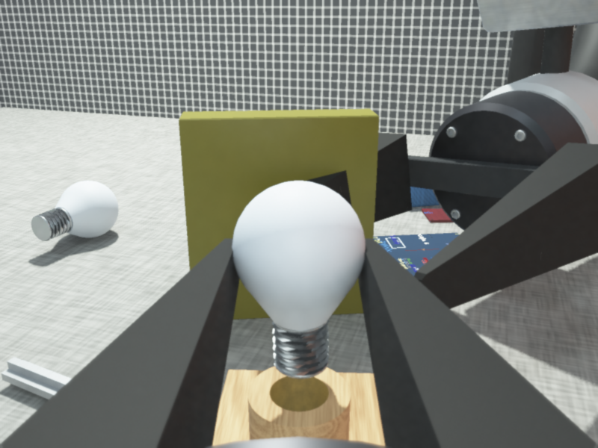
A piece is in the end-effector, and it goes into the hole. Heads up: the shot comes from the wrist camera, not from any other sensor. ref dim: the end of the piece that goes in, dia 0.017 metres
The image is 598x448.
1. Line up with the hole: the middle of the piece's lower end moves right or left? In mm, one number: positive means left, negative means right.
1
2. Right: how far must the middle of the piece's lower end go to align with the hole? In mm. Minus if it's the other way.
-1
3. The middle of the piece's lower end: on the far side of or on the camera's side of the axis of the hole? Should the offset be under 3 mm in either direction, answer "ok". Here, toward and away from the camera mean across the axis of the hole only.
far side
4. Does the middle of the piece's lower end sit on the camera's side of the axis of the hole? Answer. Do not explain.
no
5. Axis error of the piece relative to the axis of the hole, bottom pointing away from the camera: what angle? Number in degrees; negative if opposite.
1
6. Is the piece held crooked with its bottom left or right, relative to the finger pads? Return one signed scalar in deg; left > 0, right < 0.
-1
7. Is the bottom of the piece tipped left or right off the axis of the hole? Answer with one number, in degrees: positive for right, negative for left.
1
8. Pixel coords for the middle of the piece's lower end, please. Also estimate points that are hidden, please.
(301, 363)
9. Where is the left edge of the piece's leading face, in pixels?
(276, 363)
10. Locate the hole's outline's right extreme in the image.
(328, 392)
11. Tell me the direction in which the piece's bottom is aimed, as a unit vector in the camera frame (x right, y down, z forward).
[0.02, 0.93, 0.37]
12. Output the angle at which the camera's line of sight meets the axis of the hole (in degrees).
53
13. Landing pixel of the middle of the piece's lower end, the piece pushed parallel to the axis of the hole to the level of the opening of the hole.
(301, 382)
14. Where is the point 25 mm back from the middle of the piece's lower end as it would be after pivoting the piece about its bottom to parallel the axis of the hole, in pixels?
(301, 290)
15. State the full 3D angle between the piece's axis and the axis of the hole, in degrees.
1
